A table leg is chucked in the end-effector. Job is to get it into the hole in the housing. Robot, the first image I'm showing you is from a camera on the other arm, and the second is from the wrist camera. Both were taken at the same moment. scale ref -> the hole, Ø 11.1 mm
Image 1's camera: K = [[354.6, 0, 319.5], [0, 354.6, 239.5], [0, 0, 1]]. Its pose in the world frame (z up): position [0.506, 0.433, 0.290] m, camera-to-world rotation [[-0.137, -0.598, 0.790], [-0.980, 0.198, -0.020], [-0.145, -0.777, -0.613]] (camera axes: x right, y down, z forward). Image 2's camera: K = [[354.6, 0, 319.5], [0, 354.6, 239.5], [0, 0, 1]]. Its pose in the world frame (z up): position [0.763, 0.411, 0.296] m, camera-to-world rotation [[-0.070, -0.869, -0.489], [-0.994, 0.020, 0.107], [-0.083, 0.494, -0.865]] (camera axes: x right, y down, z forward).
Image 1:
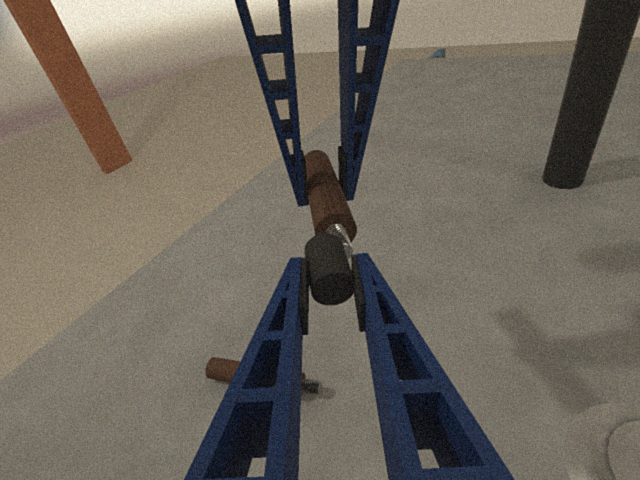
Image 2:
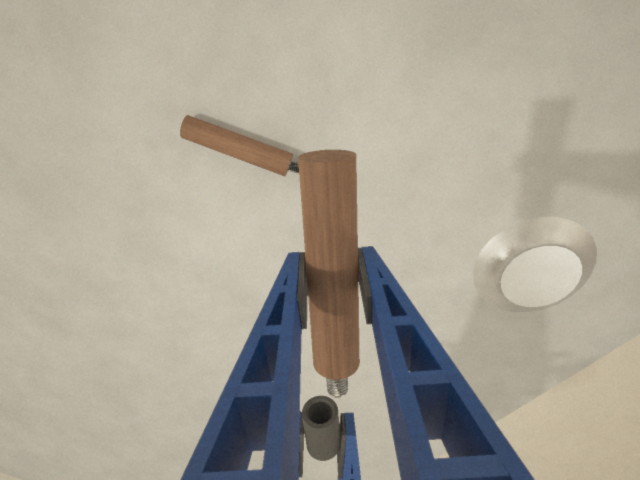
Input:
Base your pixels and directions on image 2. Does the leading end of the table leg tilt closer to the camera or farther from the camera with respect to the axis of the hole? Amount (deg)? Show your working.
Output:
Leading end at (337, 389)
50 mm back along its center line: (333, 298)
If it were straight, that would be at (331, 302)
The difference has a component of 3.6 px farther from the camera
At about 1.59 px/mm, that's 3.6 / 1.59 = 2.3 mm
Its tail end leans asin(2.3 / 50) = 3° that way, so its leading end points closer to the camera
Final answer: closer, 3°
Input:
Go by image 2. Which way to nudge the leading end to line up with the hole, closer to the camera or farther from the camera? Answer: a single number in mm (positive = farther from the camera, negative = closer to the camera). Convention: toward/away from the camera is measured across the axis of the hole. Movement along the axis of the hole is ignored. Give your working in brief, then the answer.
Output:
Image 2: leading end at (337, 389), hole at (320, 411)
Image 1: leading end at (342, 252), hole at (323, 249)
Let g be the gap along the axis, d the offset away from image 2's camera, and s the offset to the right in image 2
s ≈ 8.7 mm
In image 2 it looks 7.8 mm out along the axis: 0.59 g + 0.81 d - 0.03 s = 7.8
In image 1 it looks -3.3 mm out along the axis: 0.62 g - 0.77 d - 0.14 s = -3.3
Solving: g = 4.7 mm, d = 6.5 mm
Final answer: -6.5
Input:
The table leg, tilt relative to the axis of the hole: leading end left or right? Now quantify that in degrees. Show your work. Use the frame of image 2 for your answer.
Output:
Leading end at (337, 389)
50 mm back along its center line: (333, 298)
If it were straight, that would be at (331, 302)
The difference has a component of 2.2 px right
At about 2.55 px/mm, that's 2.2 / 2.55 = 0.9 mm
Its tail end leans asin(0.9 / 50) = 1° that way, so its leading end points left
Final answer: left, 1°
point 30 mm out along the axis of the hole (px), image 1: (314, 211)
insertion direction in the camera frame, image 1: [0.13, 0.58, -0.80]
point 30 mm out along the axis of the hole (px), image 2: (315, 363)
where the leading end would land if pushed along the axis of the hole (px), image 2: (338, 396)
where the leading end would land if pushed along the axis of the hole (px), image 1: (344, 259)
